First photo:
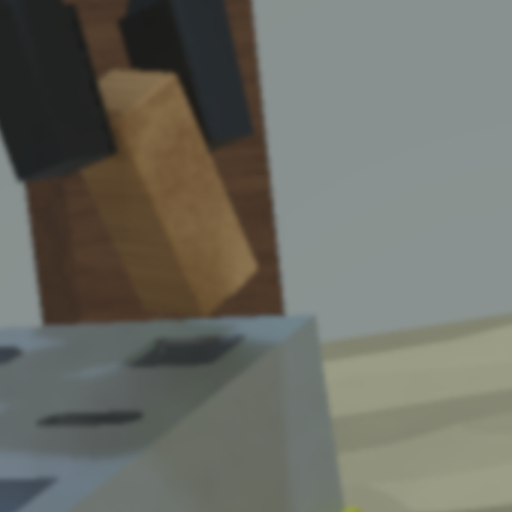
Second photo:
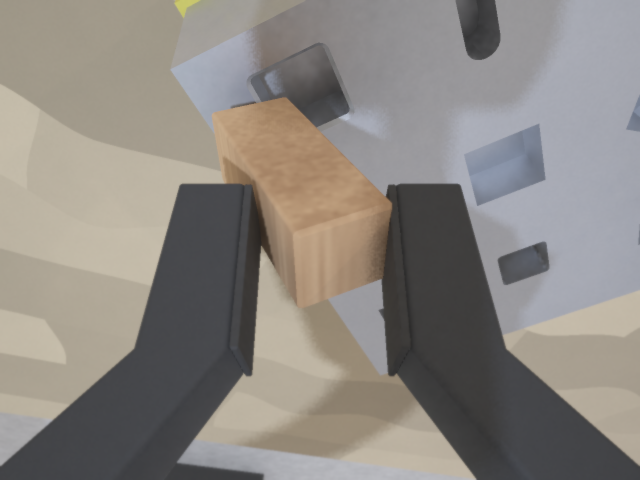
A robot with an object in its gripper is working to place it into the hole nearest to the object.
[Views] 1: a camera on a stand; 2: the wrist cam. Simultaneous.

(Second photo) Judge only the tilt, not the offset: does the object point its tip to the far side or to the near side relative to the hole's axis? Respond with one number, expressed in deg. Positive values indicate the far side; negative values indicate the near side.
1
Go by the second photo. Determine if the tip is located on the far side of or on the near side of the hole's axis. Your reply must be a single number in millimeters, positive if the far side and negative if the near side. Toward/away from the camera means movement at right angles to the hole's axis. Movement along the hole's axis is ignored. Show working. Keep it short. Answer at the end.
The second photo: tip at (253, 138), hole at (302, 98)
The first photo: tip at (202, 291), hole at (182, 351)
Let g be the gap along the axis, d the offset away from the second photo's camera, and s the offset to the right in the second photo
s ≈ -10.1 mm
In the second photo it looks 5.5 mm out along the axis: 0.45 g + 0.89 d + 0.1 s = 5.5
In the first photo it looks 9.0 mm out along the axis: 0.97 g + 0.18 d - 0.17 s = 9.0
Solving: g = 6.8 mm, d = 3.9 mm
So: 3.9
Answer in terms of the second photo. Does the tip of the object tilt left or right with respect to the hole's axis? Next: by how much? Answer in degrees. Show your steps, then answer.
Tip at (253, 138)
30 mm back along its center line: (323, 231)
If it were straight, that would be at (256, 249)
The difference has a component of 68.7 px right
At about 6.96 px/mm, that's 68.7 / 6.96 = 9.9 mm
Its tail end leans asin(9.9 / 30) = 19° that way, so its tip points left
So: 19 deg left
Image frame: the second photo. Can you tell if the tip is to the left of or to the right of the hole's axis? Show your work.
Tip at (253, 138), hole at (302, 98)
Gap along the axis ≈ 6.8 mm
Pushed straight in, it lands at (252, 120)
Its miss has a component of 51.6 px left
Scale that way ≈ 5.11 px/mm
Offset = 51.6 / 5.11 = 10.1 mm
So: left
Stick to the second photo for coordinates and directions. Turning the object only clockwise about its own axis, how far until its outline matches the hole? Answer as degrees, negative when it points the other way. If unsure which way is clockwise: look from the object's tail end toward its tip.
-23
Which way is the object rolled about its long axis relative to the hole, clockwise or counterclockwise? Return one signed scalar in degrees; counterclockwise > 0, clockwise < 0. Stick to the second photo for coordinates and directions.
-23
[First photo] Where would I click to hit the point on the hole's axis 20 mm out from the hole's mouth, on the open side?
(161, 228)
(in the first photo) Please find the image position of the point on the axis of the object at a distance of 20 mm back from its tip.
(155, 186)
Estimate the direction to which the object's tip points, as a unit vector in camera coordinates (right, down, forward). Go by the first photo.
[0.29, 0.76, 0.58]
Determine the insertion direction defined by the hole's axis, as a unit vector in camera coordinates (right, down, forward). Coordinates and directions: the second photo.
[-0.12, -0.68, 0.72]
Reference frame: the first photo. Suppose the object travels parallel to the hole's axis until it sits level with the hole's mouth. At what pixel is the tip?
(208, 332)
